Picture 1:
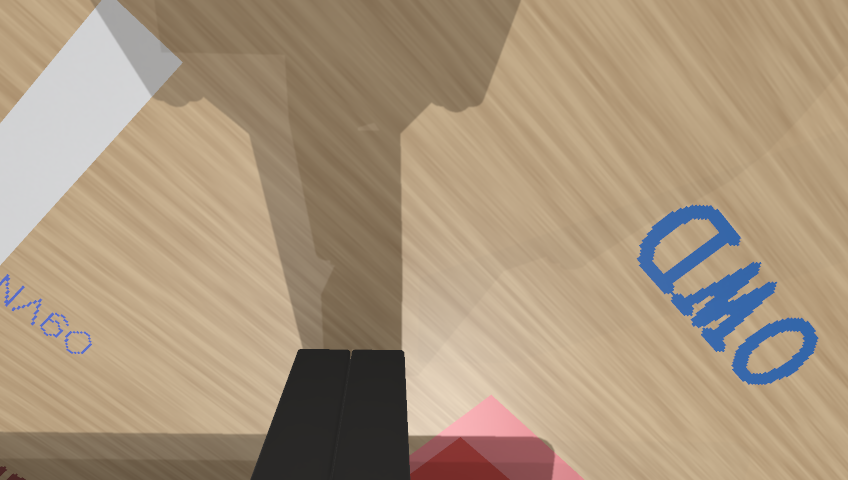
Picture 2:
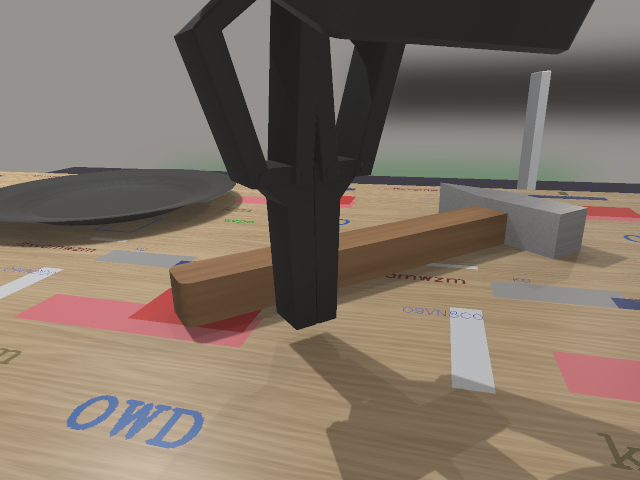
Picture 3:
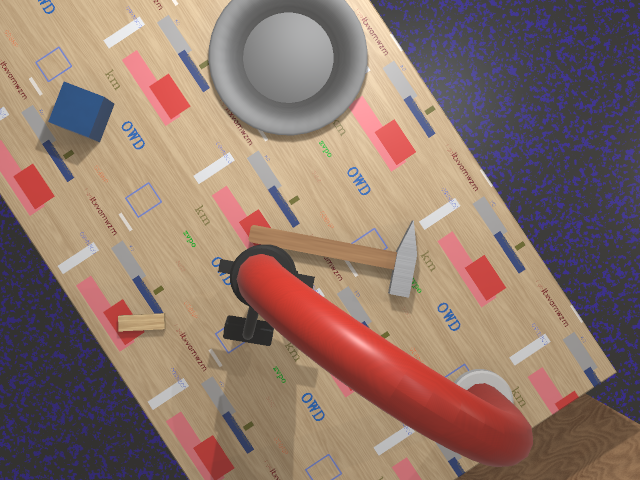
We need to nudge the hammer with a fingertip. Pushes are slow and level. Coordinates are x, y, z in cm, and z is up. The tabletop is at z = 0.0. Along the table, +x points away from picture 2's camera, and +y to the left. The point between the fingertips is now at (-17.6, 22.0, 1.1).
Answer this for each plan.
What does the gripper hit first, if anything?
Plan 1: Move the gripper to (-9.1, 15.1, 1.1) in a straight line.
The hammer
